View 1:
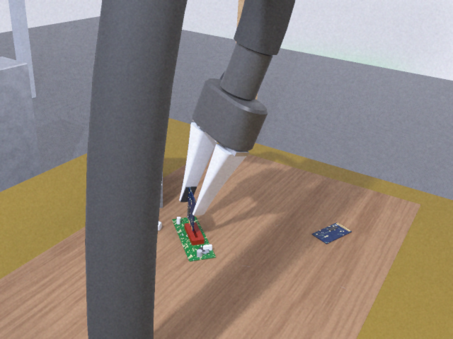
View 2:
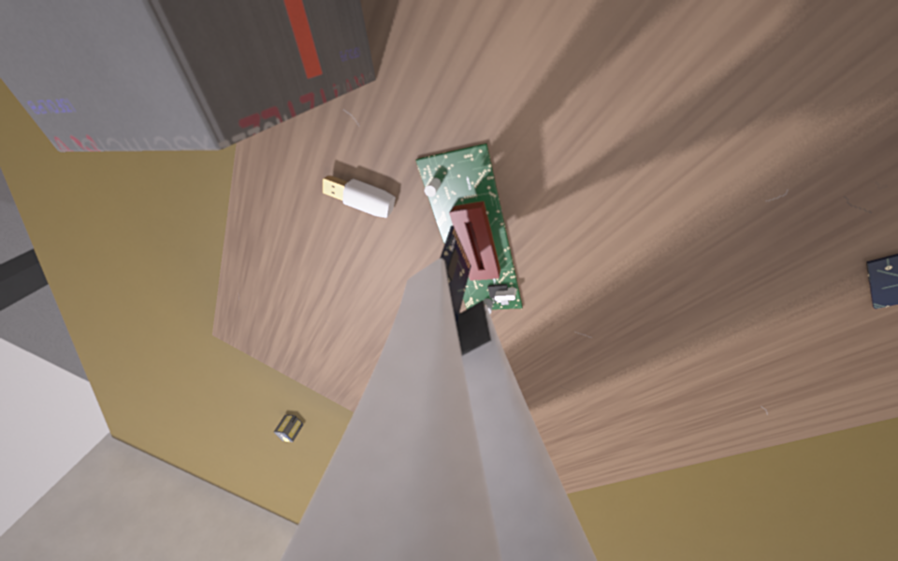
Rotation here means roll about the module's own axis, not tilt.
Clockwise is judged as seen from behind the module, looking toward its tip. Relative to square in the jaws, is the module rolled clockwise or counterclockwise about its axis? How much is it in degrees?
17° clockwise
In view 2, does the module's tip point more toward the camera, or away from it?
Away
